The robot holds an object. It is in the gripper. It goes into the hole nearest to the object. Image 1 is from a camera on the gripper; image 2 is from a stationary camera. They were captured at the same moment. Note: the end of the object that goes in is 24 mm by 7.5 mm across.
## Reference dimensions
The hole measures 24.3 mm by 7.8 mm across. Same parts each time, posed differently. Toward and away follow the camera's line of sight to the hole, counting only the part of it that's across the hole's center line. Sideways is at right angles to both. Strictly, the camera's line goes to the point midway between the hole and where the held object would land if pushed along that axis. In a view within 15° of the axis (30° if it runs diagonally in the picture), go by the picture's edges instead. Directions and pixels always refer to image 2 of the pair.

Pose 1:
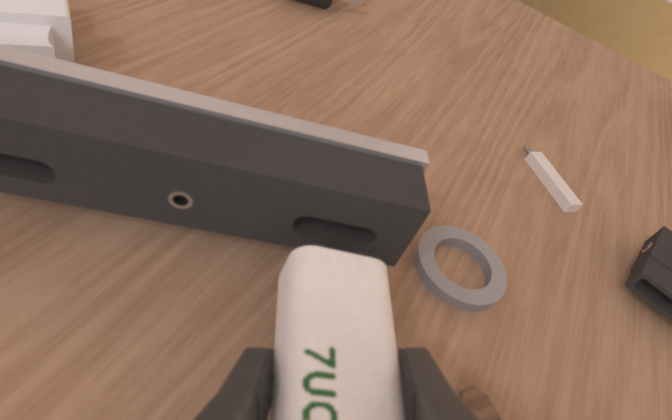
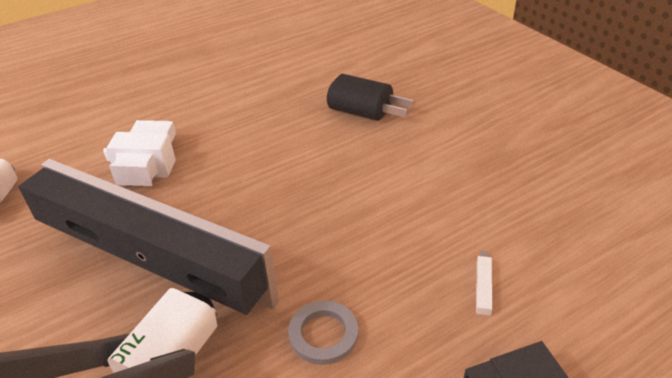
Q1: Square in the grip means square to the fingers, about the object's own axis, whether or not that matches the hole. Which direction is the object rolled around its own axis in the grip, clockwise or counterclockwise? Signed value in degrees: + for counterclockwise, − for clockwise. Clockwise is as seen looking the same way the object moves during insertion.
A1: -21
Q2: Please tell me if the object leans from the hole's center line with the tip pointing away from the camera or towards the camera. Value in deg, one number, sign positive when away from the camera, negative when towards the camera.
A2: +1
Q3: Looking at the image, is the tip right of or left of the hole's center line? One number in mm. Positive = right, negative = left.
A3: +2.0
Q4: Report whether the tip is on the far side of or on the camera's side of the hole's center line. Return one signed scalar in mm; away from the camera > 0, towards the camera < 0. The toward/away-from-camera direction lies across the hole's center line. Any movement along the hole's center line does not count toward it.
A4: +2.9
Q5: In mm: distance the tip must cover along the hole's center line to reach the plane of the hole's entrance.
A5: 4.6 mm

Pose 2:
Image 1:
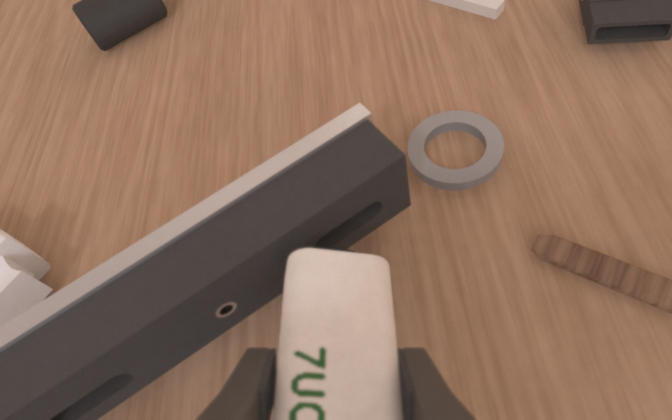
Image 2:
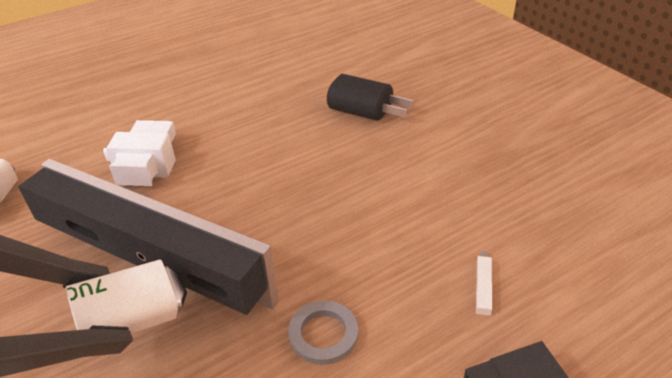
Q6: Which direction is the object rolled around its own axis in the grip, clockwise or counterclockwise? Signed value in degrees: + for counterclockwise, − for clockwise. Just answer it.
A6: -10
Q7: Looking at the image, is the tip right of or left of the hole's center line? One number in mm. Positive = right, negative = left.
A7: -8.9
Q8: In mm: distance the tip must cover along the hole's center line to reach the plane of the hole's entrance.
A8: 6.6 mm

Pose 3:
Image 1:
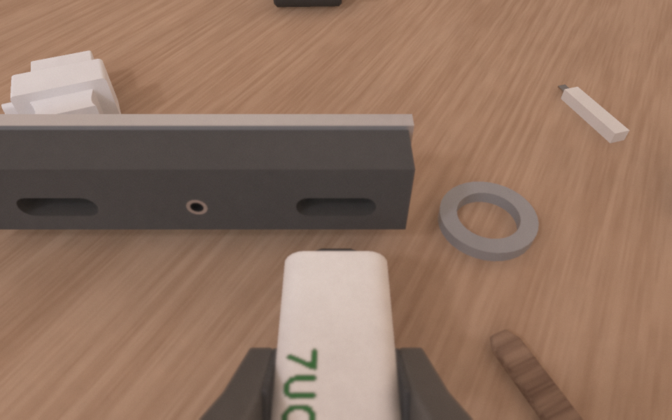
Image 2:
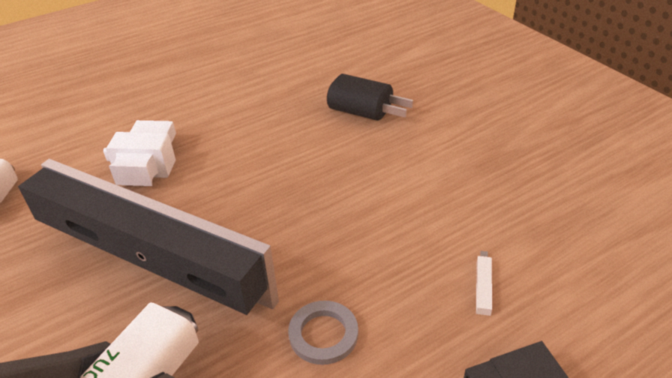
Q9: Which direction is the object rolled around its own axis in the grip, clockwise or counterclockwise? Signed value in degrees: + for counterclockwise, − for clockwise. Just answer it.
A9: 0
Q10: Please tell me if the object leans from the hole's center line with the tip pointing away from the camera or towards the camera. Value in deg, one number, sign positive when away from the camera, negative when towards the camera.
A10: 0
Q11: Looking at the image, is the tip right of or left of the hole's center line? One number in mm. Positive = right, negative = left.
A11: 0.0
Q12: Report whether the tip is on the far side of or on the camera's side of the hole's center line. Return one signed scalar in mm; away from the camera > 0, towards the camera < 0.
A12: 0.0
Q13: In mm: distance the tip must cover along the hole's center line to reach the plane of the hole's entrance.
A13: 17.3 mm

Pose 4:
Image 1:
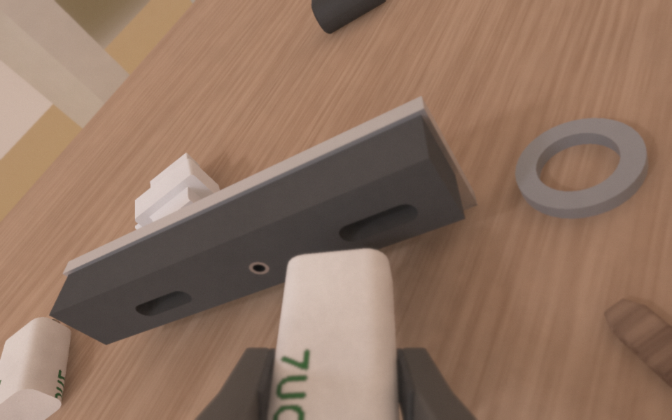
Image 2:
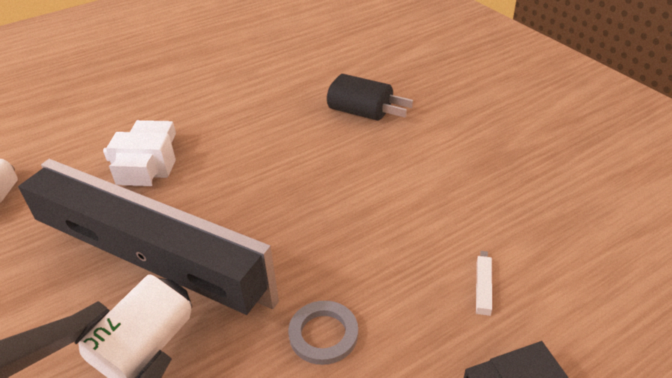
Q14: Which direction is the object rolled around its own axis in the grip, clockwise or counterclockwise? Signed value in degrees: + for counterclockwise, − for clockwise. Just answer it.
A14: +11
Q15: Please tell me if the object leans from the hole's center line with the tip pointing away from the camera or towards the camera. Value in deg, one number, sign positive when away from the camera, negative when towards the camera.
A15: 0
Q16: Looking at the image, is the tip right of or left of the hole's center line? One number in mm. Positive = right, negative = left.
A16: -9.8
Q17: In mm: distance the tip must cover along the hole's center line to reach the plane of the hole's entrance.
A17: 7.6 mm

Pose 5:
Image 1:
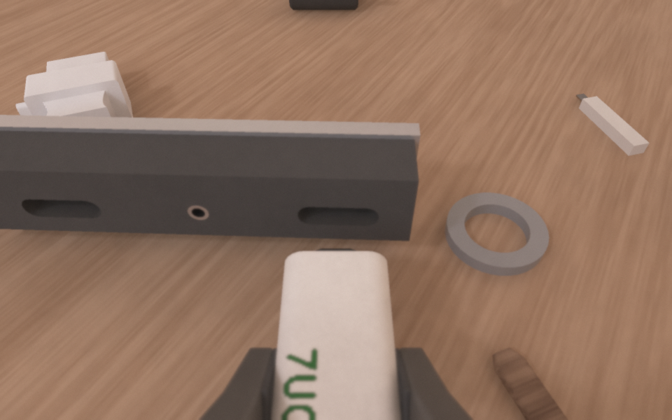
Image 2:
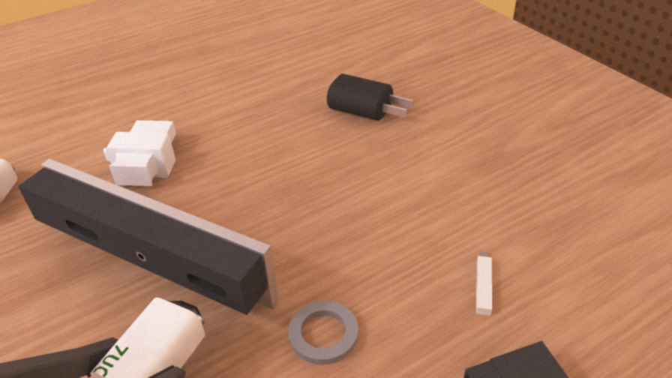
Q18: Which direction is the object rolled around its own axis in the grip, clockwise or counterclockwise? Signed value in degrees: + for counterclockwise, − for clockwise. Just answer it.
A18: 0
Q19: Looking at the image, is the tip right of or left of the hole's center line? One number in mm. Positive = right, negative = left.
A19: -0.1
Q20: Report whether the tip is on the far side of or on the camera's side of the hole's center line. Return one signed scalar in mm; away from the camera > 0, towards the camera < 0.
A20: -0.1
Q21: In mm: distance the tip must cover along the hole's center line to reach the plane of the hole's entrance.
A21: 13.6 mm

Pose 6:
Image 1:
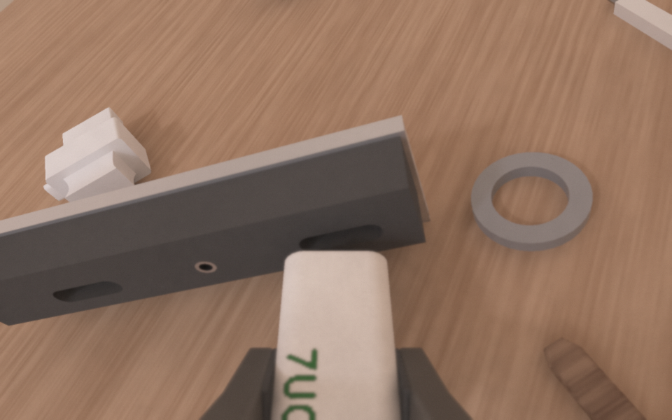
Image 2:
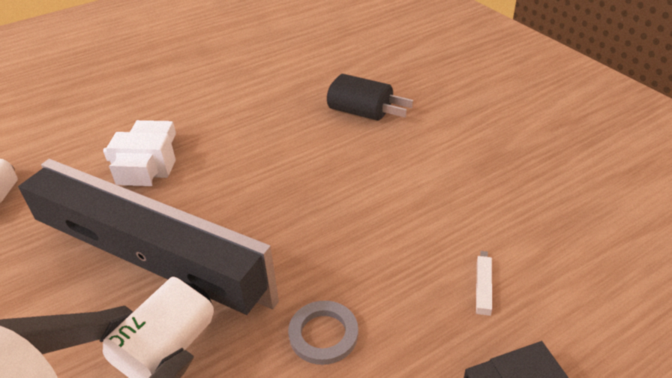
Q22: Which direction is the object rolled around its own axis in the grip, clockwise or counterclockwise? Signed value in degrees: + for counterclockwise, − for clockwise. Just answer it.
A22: 0
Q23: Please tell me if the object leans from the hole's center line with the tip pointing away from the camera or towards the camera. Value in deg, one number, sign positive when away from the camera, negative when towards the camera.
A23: +5
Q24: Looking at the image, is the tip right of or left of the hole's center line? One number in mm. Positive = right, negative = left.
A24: -0.7
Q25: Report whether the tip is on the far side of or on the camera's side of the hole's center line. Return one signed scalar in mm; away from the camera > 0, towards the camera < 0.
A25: +2.7
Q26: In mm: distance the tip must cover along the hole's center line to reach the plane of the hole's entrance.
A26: 2.8 mm
